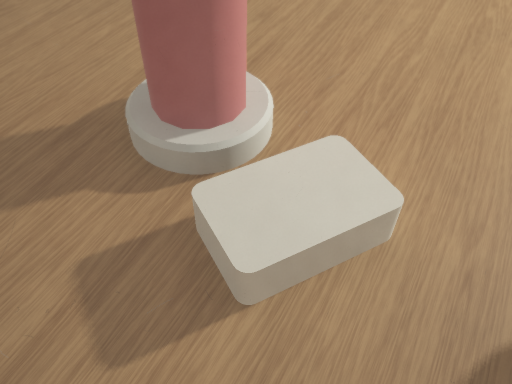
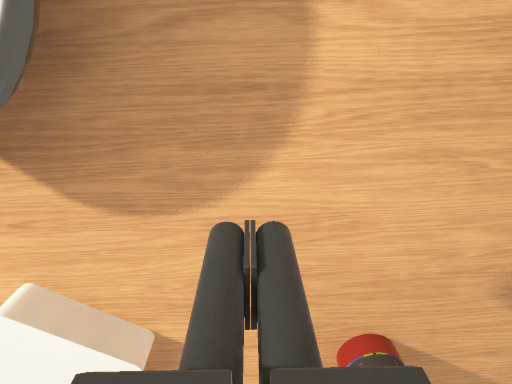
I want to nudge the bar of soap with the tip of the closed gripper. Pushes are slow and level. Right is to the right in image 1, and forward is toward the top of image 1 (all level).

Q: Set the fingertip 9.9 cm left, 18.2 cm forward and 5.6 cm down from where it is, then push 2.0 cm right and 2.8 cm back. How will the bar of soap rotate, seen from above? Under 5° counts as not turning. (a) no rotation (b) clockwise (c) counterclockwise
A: c
